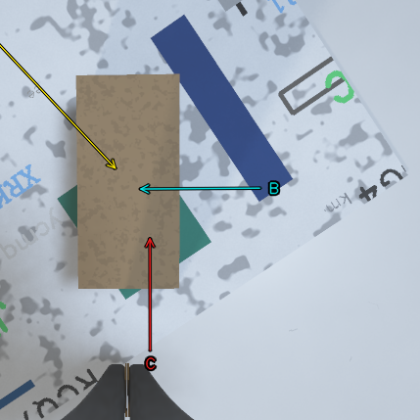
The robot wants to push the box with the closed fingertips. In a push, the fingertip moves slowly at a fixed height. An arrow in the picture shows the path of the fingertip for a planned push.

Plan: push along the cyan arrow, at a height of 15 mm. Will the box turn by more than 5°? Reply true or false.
false
